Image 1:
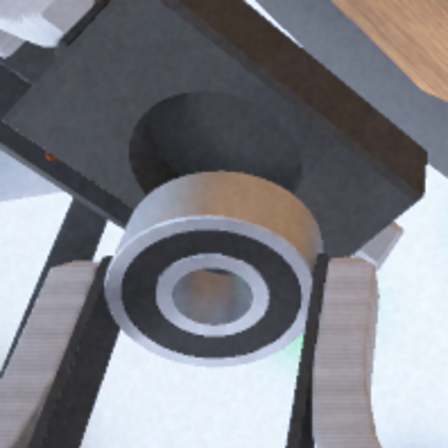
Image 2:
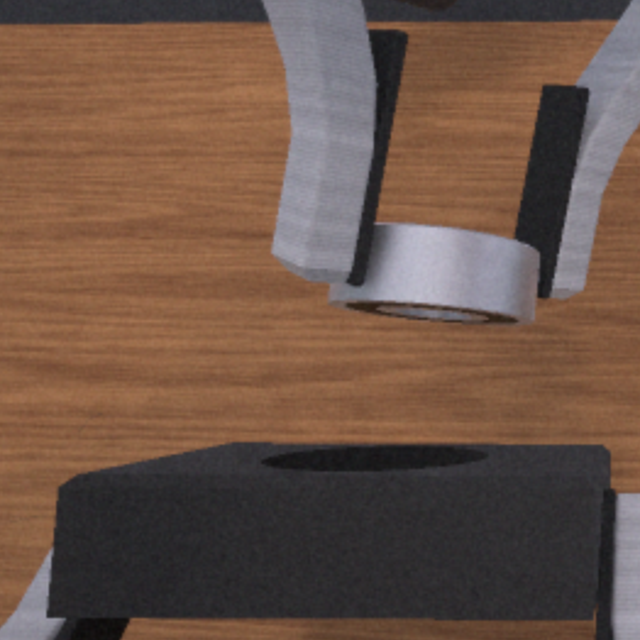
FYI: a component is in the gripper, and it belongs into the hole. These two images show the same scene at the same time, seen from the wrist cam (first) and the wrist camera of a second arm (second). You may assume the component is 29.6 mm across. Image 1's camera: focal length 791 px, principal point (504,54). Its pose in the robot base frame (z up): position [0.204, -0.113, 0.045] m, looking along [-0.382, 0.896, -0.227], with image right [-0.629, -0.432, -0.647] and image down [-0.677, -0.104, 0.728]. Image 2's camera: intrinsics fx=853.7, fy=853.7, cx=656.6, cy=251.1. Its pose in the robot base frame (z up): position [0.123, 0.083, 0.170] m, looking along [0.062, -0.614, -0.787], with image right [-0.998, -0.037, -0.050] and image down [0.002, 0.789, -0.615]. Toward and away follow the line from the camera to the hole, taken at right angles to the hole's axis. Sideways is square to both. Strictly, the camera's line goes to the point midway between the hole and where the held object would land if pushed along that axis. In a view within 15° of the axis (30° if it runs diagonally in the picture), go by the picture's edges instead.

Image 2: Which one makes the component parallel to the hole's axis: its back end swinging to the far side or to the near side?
Near side
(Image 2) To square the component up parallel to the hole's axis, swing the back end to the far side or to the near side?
Near side
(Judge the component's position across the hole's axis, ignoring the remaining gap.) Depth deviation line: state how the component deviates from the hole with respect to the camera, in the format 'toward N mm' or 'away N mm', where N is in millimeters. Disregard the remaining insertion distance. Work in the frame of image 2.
away 2.1 mm
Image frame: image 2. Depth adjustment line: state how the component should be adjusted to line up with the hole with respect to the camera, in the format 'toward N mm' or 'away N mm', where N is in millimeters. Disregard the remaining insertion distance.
toward 2.1 mm
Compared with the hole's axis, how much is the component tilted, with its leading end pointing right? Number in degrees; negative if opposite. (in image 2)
-4
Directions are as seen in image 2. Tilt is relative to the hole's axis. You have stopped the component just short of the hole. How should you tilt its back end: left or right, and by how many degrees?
Left, 4°
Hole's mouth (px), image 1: (216,164)
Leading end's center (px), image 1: (226,248)
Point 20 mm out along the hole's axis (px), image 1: (180,239)
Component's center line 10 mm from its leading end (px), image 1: (213,294)
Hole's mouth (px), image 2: (378,457)
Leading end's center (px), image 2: (433,314)
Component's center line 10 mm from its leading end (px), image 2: (441,247)
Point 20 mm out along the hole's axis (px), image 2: (385,314)
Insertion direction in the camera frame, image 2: [-0.01, 0.99, -0.12]
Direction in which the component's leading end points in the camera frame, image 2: [-0.07, 0.98, -0.18]
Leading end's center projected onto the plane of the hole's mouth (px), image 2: (428,454)
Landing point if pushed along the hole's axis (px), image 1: (257,171)
